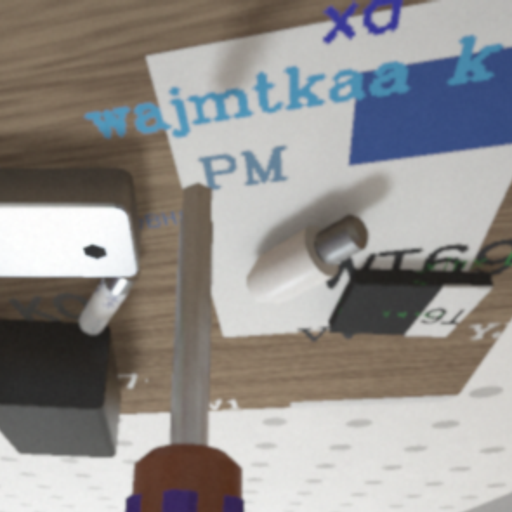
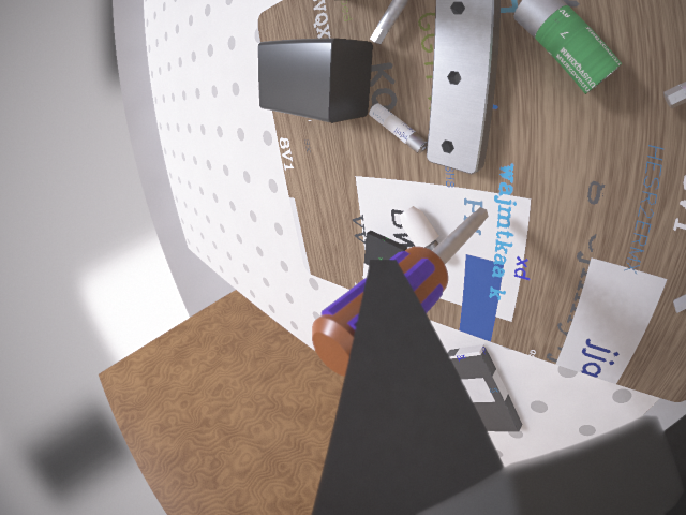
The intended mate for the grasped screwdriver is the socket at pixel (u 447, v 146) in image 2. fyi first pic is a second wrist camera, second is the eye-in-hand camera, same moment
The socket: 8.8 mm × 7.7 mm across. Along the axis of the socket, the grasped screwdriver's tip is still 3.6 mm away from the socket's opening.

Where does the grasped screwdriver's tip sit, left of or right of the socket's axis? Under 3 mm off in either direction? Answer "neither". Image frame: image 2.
right
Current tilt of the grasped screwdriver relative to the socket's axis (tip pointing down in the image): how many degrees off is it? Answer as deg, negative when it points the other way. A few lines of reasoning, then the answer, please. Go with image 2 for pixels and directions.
Tip at (482, 213)
50 mm back along its center line: (446, 249)
If it were straight, that would be at (446, 250)
The difference has a component of 0.5 px up in the image
At about 1.89 px/mm, that's 0.5 / 1.89 = 0.3 mm
Its back end leans asin(0.3 / 50) = 0° that way
Answer: 0
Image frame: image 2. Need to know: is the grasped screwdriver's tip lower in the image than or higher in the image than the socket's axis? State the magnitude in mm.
lower, 31.5 mm
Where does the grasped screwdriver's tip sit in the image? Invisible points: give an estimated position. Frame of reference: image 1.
(197, 192)
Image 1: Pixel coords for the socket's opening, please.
(94, 251)
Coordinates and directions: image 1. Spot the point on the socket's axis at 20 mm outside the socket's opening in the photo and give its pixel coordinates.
(88, 307)
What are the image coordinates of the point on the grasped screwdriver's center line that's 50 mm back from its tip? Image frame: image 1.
(191, 372)
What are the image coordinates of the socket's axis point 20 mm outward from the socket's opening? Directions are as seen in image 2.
(432, 152)
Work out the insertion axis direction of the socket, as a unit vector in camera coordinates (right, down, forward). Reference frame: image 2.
[0.66, -0.43, 0.61]
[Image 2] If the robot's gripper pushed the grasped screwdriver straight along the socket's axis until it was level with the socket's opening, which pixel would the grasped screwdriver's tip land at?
(484, 211)
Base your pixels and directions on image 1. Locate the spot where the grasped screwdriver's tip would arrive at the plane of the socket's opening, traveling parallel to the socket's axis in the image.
(197, 181)
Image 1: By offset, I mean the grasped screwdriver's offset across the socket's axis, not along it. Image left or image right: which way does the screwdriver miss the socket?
Image right
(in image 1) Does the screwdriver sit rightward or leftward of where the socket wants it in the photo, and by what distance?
Rightward, 27.2 mm
